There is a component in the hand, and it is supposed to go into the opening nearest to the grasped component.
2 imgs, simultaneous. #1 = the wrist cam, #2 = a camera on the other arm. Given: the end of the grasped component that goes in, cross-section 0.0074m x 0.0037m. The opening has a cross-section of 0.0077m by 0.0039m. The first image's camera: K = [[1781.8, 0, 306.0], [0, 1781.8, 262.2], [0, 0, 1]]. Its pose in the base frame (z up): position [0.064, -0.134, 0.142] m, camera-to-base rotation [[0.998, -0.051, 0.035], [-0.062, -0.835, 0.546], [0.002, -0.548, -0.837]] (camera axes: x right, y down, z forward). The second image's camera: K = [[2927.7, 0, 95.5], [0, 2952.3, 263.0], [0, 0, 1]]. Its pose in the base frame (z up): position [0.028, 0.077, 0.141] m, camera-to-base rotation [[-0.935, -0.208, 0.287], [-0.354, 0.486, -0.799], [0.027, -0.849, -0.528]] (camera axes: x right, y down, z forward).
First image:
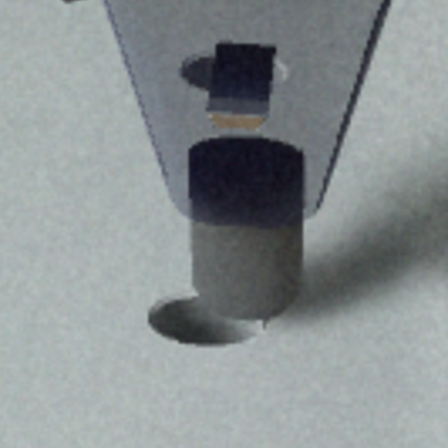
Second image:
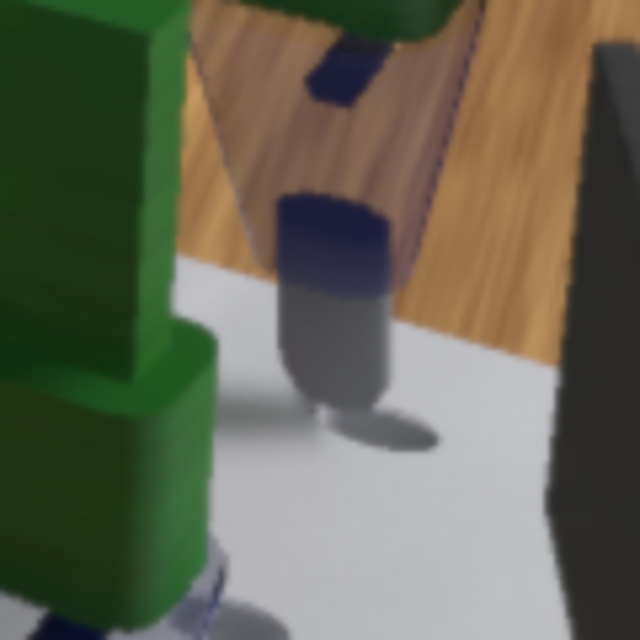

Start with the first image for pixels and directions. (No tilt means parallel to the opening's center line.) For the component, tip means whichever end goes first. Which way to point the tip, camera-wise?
Away from the camera.

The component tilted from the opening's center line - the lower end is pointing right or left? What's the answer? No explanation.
Left

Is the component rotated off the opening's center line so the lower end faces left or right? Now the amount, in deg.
Left, 2 degrees

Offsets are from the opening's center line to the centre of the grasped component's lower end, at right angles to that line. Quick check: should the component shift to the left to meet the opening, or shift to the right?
It should shift to the left.

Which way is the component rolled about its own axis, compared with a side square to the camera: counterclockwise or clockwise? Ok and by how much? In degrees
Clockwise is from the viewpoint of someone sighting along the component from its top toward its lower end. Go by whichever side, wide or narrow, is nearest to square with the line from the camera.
Clockwise, 5 degrees

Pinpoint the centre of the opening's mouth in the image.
[207, 318]

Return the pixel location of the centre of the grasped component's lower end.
[246, 306]

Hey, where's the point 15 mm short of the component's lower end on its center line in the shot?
[246, 146]

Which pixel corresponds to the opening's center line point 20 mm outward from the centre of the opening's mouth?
[192, 144]

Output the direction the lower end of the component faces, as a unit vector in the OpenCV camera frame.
[-0.02, 0.68, 0.73]

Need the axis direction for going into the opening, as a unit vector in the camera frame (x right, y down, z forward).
[0.00, 0.55, 0.84]

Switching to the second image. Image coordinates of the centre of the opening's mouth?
[375, 425]

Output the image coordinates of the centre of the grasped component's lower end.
[335, 393]

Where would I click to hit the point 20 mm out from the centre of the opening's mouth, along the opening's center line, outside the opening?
[402, 141]

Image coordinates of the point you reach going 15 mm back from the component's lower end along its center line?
[332, 204]

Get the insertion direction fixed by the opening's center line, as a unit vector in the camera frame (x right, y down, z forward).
[-0.03, 0.85, 0.53]

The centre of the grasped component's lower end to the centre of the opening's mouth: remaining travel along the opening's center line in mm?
1.5 mm

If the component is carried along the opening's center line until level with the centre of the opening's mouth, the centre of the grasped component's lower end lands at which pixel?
[333, 414]

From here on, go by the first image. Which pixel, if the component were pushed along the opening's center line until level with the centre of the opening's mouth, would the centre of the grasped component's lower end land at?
[247, 317]

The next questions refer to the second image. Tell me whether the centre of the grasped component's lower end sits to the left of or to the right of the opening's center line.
Left

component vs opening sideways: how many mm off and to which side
2.7 mm, left

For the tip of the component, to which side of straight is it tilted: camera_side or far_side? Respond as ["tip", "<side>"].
["tip", "far_side"]

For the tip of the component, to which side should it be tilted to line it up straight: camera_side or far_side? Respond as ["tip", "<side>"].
["tip", "camera_side"]
